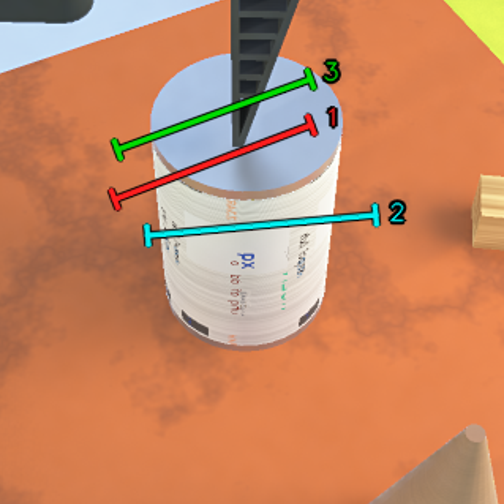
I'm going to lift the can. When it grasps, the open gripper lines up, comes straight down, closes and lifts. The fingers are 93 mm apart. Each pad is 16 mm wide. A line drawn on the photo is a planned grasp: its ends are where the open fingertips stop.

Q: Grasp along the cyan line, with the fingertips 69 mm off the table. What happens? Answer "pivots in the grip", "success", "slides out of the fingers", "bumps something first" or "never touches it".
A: success
